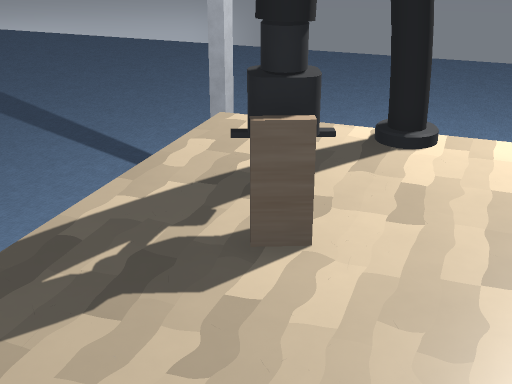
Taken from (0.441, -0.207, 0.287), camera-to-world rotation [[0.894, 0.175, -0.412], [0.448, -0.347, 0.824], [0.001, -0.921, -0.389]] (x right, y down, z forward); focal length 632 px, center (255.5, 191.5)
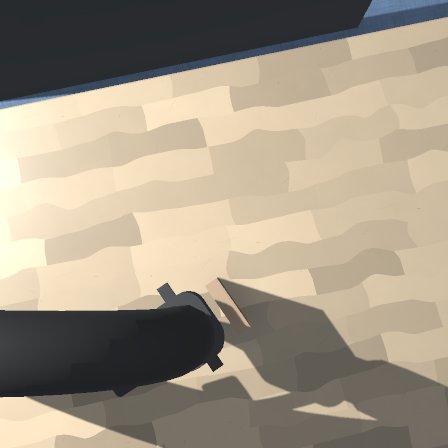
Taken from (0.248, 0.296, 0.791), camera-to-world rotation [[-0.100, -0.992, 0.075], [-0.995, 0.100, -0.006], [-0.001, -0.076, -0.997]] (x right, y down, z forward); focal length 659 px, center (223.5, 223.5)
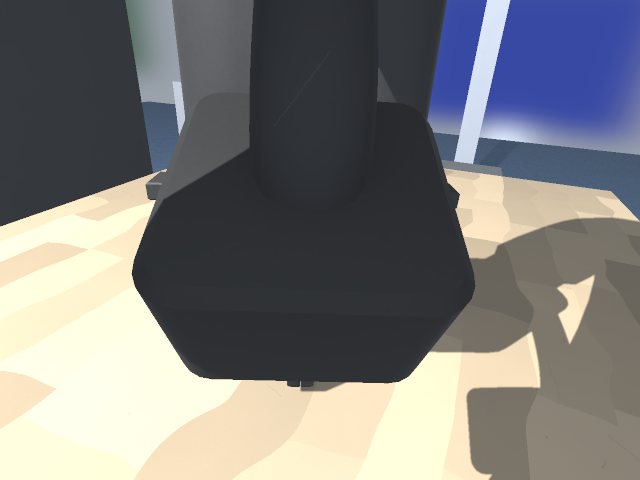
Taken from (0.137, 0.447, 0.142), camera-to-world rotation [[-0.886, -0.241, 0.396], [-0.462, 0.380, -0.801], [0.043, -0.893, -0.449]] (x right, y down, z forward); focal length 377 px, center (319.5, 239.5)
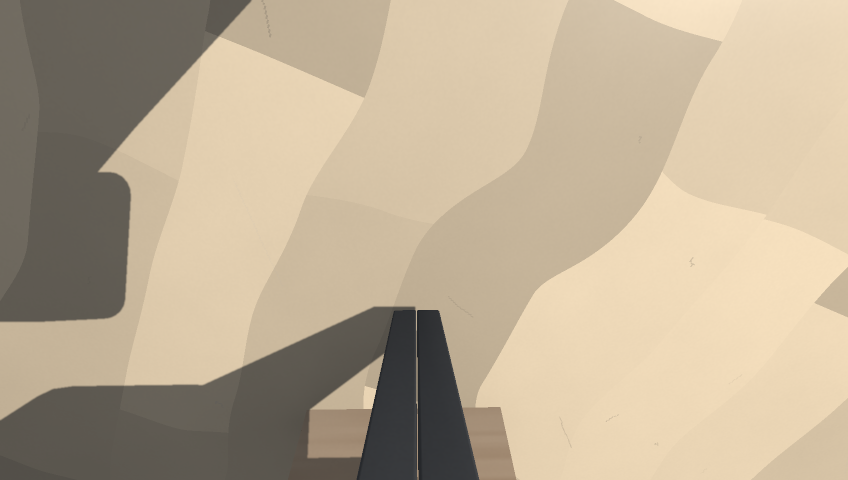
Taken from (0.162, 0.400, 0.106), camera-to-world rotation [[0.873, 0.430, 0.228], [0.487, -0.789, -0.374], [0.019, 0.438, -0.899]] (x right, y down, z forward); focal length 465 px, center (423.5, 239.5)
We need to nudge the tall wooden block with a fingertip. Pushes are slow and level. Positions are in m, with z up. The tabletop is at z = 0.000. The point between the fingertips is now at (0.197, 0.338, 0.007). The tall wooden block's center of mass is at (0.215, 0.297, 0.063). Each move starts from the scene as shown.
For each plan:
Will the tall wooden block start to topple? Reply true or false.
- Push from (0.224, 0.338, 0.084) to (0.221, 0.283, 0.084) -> true
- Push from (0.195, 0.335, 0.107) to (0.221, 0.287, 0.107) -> true
